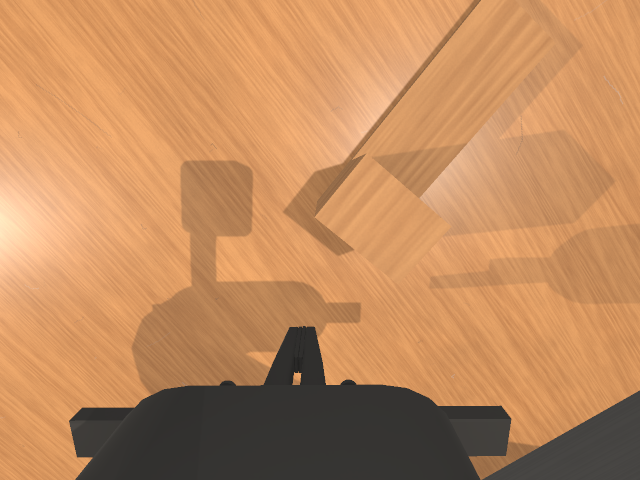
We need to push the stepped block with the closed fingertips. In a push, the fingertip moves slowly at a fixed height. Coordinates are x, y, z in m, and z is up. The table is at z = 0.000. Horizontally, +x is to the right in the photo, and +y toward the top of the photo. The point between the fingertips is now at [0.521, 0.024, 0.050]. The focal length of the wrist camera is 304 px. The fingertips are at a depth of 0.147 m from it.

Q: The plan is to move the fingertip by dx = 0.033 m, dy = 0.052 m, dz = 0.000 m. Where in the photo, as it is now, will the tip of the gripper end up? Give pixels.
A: [375, 227]

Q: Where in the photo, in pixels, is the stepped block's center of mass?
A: [402, 164]

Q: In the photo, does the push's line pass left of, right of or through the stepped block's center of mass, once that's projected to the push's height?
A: Through it

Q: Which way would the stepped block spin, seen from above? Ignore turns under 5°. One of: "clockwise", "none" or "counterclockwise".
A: none

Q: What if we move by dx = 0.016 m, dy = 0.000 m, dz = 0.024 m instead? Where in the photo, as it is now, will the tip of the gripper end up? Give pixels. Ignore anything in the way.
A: [338, 363]

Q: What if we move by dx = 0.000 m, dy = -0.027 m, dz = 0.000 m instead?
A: [303, 381]

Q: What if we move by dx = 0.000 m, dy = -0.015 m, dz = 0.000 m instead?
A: [302, 360]

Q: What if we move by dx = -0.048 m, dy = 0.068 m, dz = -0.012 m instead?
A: [201, 189]

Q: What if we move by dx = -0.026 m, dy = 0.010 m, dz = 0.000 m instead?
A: [248, 313]

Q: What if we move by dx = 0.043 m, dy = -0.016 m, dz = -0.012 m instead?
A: [383, 349]
